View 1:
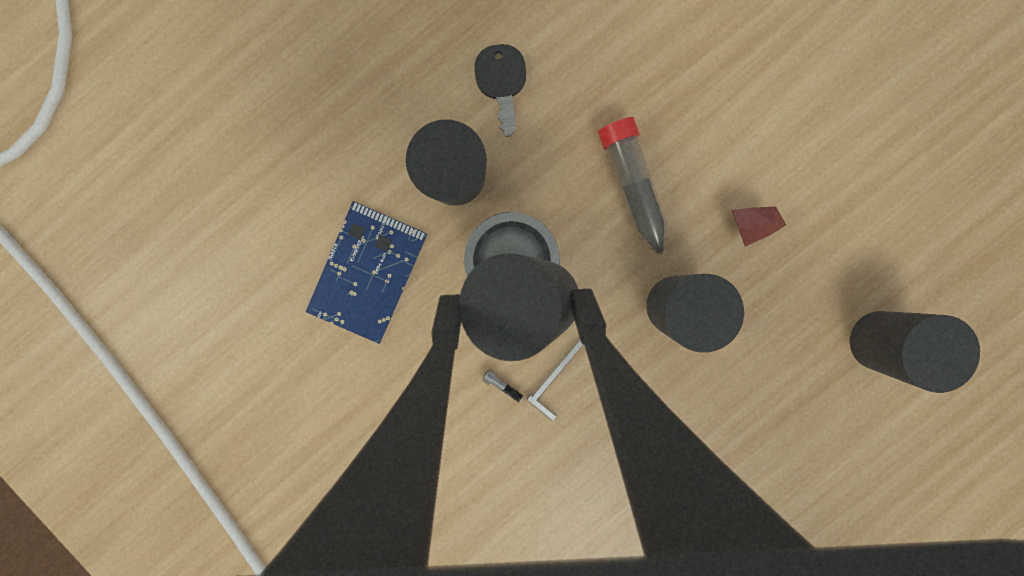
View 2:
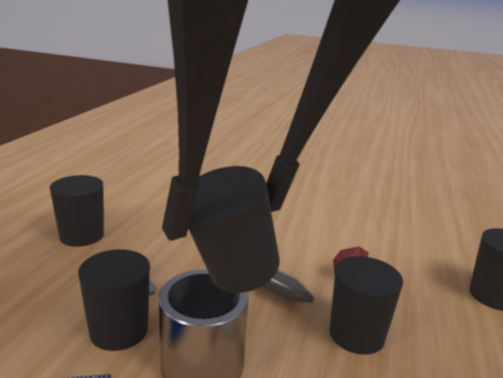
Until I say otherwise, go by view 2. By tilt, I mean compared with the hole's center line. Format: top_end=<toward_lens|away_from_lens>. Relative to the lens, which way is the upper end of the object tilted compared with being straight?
top_end=toward_lens
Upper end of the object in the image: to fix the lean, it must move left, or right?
right
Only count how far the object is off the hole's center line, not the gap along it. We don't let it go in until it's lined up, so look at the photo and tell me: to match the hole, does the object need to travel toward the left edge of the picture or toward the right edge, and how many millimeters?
Toward the left edge, 17.4 mm
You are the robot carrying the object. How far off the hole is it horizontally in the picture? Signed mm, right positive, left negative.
+17.4 mm
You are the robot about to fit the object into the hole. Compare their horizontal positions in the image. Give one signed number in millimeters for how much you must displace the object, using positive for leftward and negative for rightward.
+17.4 mm
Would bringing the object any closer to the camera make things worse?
Yes
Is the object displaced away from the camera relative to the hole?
No
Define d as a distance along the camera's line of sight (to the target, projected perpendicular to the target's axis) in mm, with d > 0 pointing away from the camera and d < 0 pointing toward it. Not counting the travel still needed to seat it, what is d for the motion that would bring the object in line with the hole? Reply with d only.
7.1
